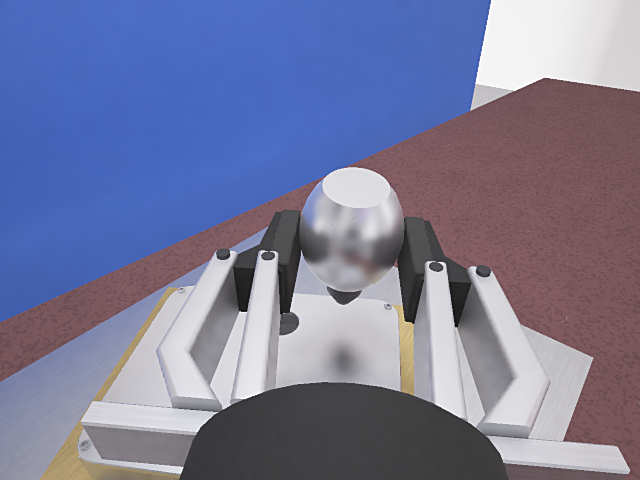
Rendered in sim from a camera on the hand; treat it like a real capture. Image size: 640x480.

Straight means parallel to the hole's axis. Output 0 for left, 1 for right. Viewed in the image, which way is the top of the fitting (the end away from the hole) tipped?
1
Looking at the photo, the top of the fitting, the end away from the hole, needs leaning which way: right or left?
left
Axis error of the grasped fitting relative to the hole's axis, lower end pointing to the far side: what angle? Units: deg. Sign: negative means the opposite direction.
9
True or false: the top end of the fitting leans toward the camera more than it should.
True
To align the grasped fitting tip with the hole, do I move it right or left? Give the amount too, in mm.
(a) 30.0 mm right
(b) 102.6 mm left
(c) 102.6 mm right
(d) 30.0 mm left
d
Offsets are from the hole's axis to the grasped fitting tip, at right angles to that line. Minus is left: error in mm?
30.0 mm
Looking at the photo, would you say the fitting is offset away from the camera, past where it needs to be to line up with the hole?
No
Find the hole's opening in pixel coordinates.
(282, 322)
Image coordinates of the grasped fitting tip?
(342, 298)
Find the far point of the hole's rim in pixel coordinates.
(282, 310)
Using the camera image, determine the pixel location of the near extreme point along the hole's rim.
(282, 334)
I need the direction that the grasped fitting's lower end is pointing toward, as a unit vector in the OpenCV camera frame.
[-0.04, 0.72, 0.69]
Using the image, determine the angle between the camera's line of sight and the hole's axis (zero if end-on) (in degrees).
44
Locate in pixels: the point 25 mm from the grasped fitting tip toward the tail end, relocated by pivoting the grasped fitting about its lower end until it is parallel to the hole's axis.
(343, 255)
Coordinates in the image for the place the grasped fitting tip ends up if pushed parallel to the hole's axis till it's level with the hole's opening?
(342, 324)
